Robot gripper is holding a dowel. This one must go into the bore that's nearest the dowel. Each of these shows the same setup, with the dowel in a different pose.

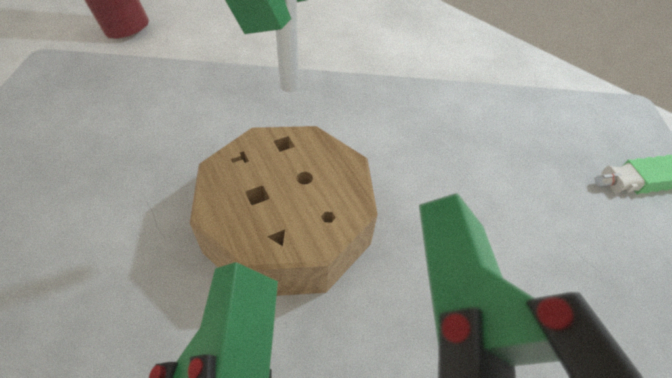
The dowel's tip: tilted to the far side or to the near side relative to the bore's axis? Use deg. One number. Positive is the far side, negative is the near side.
0
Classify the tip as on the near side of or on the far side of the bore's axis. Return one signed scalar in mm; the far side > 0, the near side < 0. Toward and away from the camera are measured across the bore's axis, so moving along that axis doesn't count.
3.4

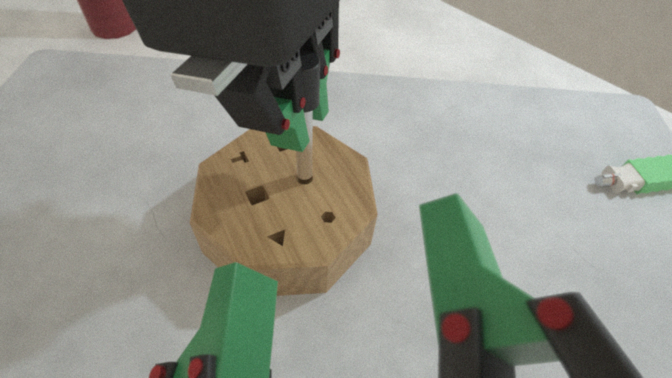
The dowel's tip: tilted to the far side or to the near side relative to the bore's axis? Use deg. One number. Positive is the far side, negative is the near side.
0
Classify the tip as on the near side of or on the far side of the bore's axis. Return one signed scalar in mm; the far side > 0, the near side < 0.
0.0

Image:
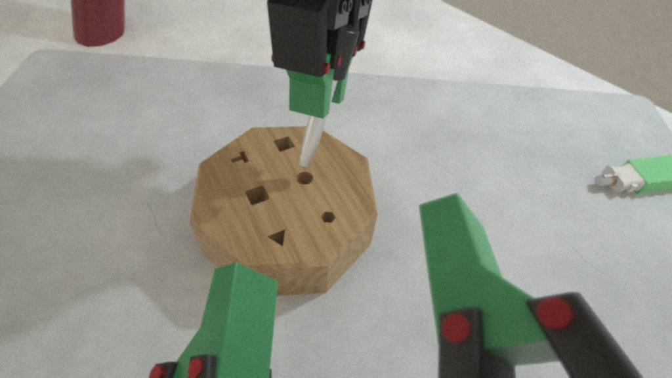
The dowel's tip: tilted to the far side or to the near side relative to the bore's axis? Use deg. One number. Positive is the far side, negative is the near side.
-16
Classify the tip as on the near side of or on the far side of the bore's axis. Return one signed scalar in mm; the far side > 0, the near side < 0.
0.0

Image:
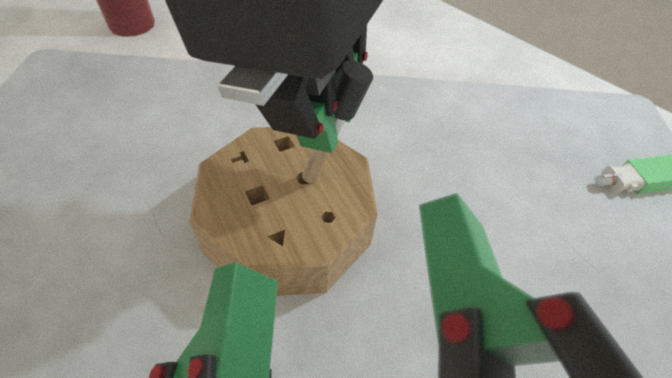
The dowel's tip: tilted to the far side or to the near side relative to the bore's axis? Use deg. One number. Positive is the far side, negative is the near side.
0
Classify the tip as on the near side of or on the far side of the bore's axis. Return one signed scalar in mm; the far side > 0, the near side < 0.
-0.8

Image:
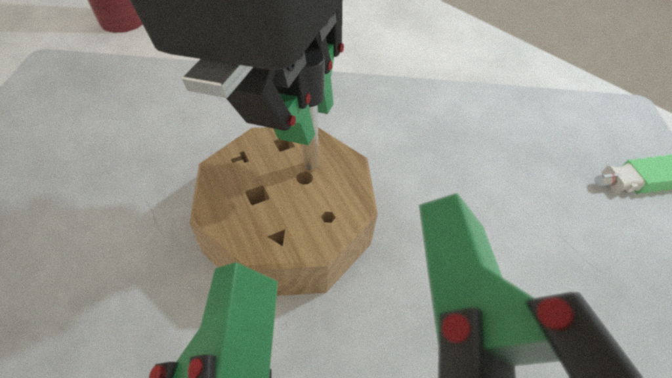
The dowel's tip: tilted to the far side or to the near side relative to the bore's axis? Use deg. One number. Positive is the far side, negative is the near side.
3
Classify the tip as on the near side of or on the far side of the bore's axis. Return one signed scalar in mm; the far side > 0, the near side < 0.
8.7

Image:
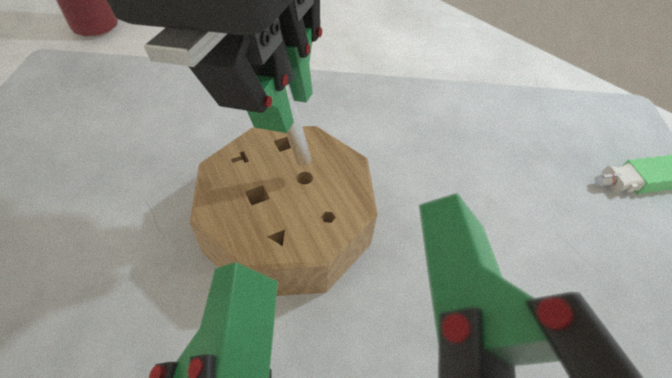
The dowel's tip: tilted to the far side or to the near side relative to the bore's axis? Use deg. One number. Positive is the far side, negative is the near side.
-5
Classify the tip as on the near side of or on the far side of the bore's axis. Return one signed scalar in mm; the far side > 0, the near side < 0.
1.4
